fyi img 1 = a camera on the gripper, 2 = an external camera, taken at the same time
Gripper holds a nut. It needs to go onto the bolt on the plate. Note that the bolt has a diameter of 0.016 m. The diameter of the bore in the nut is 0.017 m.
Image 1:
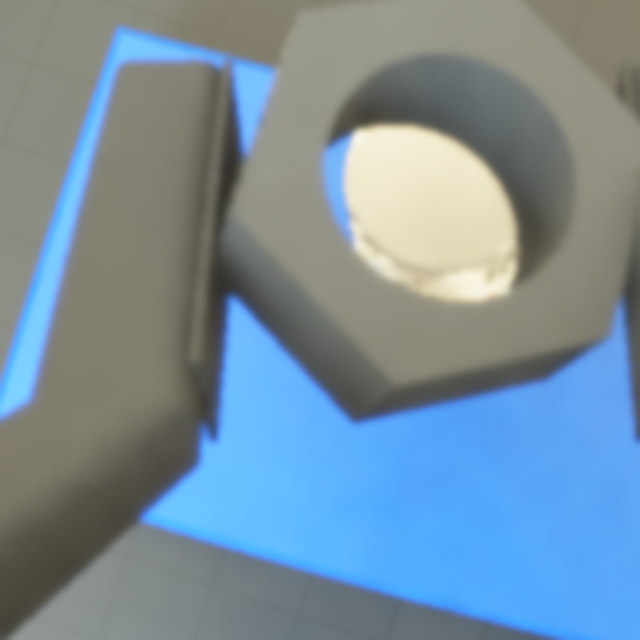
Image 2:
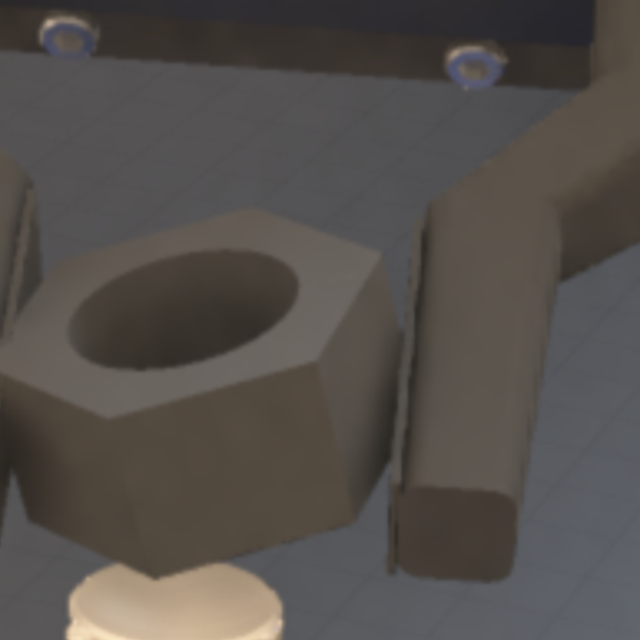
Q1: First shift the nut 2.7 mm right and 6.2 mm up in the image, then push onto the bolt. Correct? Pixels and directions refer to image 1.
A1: No. Swing the nut's upper end 14.0° left and 7.0° down in the image, pivoting on its bottom. Then make that move, and guide it straight on.
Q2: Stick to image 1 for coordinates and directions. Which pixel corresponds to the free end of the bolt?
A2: (441, 177)
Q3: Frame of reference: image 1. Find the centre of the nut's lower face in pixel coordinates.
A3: (405, 235)
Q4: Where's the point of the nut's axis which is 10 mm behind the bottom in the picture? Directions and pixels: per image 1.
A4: (439, 190)
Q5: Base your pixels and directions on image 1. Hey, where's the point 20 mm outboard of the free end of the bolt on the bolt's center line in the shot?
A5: (444, 109)
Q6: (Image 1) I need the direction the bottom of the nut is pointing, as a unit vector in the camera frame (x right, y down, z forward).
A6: [-0.28, 0.37, 0.89]
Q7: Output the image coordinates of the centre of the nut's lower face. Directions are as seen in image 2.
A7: (225, 469)
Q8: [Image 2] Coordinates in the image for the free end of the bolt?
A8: (176, 600)
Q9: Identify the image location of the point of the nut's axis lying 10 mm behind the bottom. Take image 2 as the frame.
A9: (194, 351)
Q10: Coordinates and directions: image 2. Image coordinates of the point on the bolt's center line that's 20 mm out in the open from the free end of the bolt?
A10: (184, 346)
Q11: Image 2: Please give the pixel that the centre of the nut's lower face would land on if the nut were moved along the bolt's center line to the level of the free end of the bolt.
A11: (221, 566)
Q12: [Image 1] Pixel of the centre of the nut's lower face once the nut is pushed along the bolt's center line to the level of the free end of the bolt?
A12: (406, 254)
